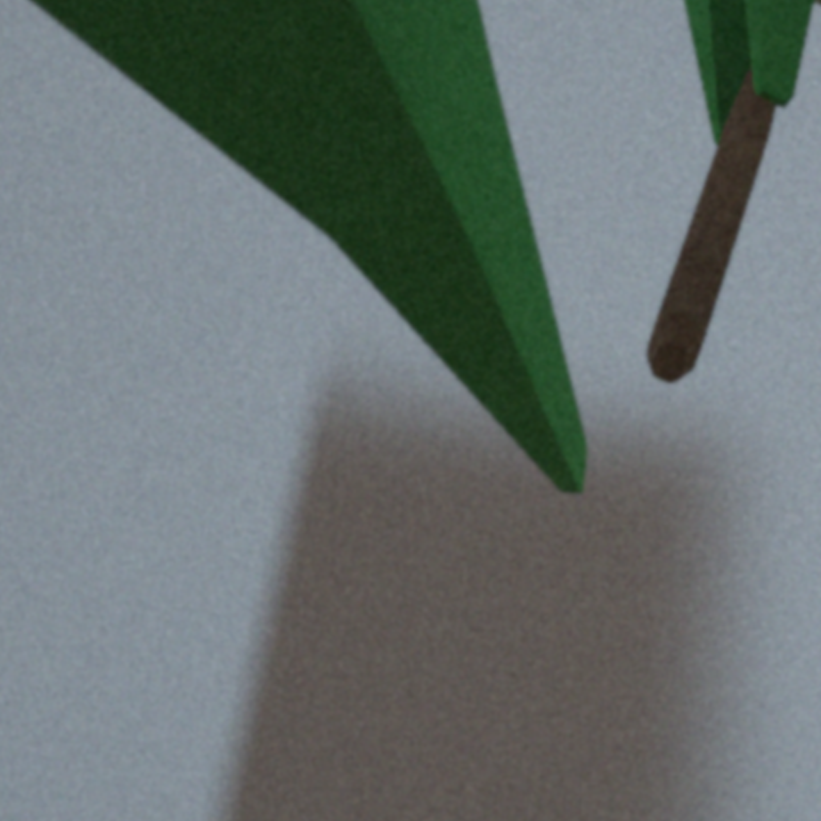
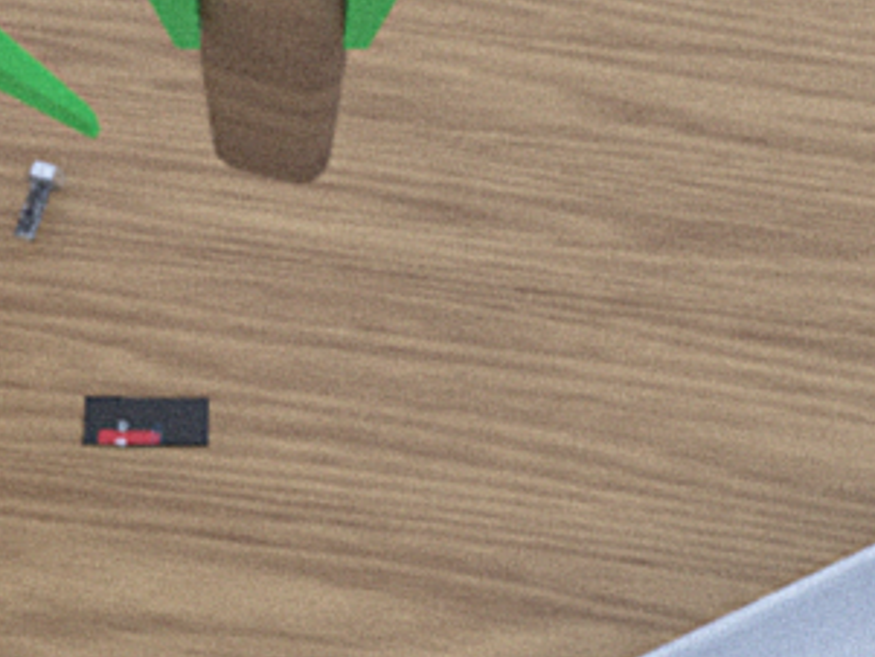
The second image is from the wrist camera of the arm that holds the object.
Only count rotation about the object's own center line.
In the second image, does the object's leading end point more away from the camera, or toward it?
Away
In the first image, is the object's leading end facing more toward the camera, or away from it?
Toward
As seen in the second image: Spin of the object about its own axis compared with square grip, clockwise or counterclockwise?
Clockwise
